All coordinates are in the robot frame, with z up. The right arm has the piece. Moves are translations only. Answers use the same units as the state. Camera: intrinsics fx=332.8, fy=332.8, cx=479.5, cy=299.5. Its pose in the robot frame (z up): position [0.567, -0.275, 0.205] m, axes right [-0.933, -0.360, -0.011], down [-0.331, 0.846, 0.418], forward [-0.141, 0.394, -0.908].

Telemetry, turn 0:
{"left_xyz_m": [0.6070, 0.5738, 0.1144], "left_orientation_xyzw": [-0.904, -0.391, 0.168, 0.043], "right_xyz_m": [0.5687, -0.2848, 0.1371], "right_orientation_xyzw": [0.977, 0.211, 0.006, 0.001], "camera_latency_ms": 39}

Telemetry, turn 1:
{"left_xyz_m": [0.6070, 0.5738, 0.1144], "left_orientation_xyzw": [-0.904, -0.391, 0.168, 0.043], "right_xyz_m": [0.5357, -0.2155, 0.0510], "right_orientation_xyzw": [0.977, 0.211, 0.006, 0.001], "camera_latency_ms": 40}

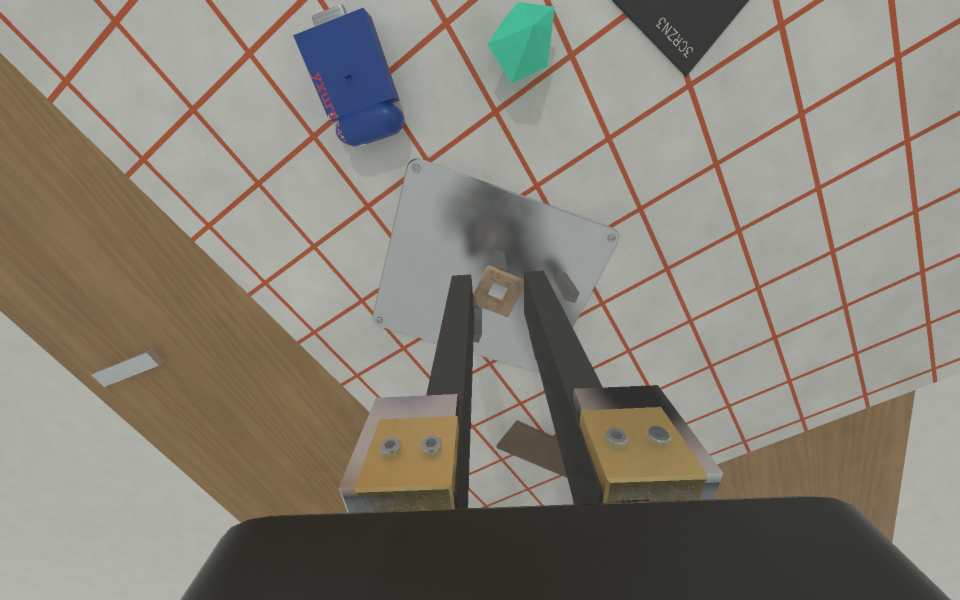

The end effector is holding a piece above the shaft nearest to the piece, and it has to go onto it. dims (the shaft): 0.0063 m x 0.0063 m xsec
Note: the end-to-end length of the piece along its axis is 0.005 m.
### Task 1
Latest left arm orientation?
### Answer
[-0.904, -0.391, 0.168, 0.043]
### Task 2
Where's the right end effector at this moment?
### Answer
[0.5357, -0.2155, 0.0510]
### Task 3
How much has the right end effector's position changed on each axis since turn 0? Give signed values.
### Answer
[-0.0330, 0.0693, -0.0861]
